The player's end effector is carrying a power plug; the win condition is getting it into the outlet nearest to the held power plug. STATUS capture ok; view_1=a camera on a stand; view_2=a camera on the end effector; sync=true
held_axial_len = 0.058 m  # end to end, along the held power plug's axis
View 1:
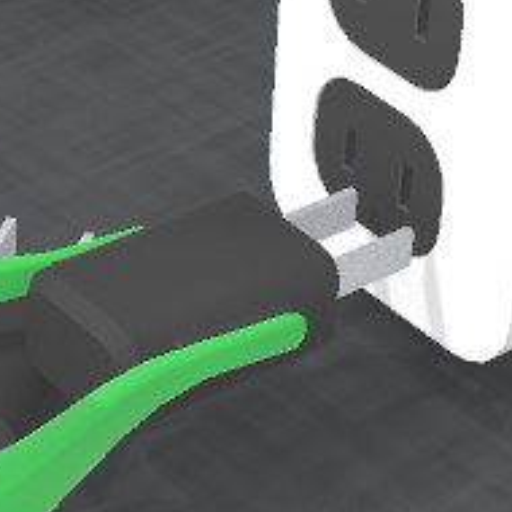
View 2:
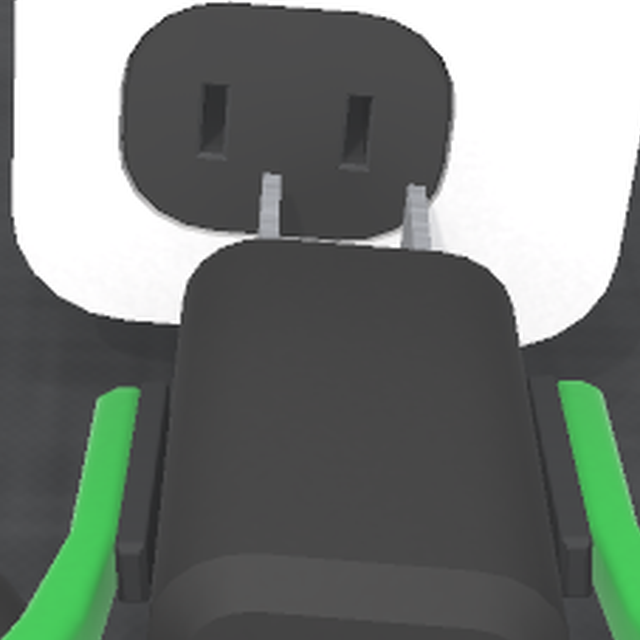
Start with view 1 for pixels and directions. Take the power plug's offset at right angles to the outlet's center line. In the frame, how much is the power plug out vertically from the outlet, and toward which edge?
8.2 mm, toward the bottom edge
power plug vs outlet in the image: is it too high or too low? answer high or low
low
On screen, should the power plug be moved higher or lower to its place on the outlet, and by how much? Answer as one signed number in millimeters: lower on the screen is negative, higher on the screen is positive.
+8.2 mm
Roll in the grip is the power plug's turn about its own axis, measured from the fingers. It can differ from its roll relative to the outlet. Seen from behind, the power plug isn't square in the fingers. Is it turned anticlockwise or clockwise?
clockwise
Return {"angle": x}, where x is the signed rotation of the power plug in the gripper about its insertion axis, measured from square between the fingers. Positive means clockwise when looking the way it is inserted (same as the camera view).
{"angle": 7}
